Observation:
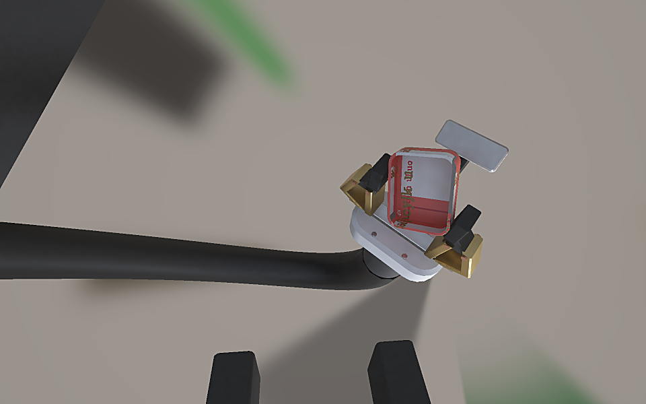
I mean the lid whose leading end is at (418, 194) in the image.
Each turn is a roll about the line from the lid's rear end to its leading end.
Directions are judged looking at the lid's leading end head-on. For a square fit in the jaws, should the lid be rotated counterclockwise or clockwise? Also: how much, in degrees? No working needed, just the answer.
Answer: 27° clockwise

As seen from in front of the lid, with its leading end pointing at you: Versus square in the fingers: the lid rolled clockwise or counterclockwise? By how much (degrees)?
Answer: 27° counterclockwise
